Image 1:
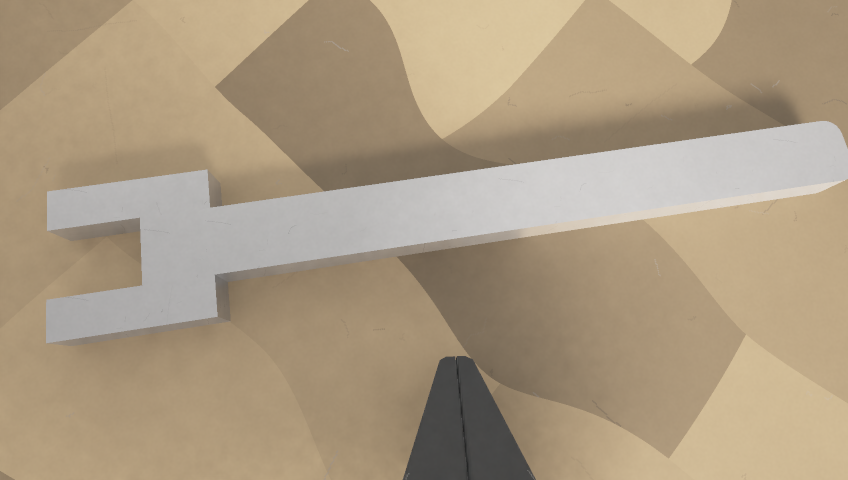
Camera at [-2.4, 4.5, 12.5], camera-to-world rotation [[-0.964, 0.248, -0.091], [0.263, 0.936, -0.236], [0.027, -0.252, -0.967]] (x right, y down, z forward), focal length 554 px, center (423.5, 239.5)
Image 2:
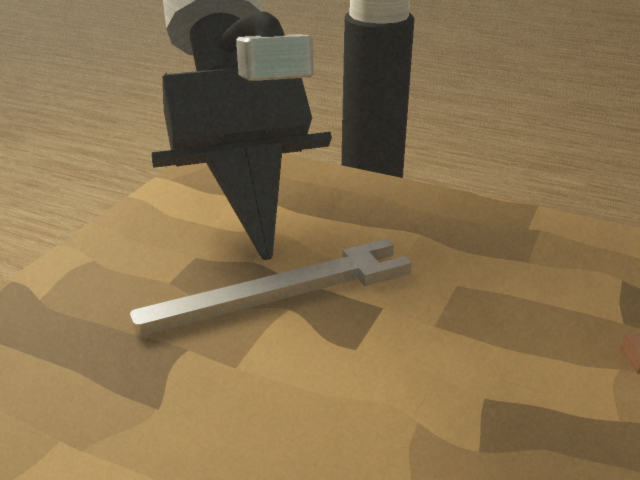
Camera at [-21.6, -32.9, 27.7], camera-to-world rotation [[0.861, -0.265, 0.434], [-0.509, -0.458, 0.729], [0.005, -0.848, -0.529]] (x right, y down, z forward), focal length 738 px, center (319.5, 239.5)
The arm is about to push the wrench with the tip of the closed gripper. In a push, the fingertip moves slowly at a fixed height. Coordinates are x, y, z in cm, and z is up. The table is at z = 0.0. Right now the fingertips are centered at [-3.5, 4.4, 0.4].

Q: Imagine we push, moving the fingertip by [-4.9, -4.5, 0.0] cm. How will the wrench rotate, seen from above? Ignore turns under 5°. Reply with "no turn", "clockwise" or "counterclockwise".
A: counterclockwise

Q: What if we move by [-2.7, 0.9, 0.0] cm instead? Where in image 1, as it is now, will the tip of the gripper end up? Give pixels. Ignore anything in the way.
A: [587, 371]
